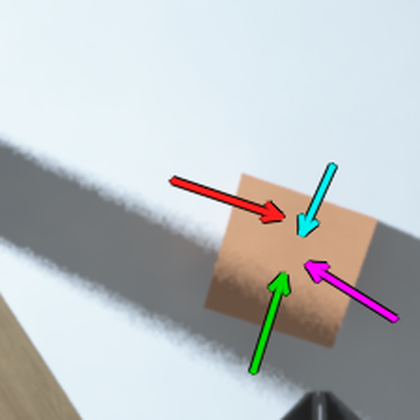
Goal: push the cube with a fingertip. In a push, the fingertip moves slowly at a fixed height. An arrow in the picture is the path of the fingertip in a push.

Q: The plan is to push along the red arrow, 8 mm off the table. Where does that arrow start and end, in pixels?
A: From (173, 180) to (280, 216)

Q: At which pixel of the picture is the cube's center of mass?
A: (291, 257)

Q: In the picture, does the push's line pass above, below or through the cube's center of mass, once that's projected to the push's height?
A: Above it

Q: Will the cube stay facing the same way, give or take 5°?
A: No.
